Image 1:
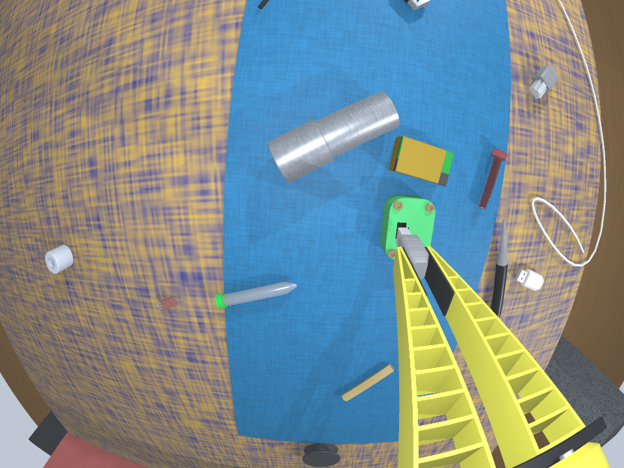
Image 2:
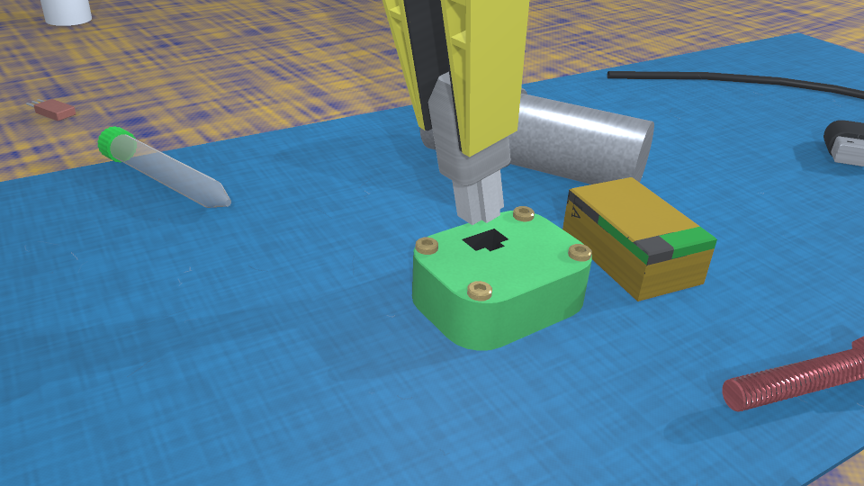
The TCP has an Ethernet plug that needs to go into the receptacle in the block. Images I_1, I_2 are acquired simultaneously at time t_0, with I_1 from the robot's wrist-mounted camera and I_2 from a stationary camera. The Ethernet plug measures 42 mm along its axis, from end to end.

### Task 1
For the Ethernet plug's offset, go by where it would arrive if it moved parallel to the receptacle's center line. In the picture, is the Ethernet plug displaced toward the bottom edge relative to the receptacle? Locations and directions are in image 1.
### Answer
Yes
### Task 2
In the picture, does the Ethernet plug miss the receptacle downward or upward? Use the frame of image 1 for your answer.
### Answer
It misses downward in the picture.
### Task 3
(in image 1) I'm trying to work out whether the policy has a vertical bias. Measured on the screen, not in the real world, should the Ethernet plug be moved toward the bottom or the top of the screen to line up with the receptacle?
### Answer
Top
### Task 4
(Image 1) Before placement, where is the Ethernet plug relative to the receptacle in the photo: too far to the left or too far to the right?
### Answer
It's too far to the left.
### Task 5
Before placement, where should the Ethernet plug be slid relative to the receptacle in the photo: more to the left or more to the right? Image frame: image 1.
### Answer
It should be slid more to the right.
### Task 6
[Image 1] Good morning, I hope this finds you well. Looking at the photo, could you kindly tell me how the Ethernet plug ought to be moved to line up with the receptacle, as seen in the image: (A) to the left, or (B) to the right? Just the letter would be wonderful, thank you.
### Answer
B
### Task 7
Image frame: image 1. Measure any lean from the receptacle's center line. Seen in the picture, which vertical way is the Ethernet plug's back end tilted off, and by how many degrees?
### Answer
Down, 12°
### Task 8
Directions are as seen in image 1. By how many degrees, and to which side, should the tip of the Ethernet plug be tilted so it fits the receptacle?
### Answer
2° to the left
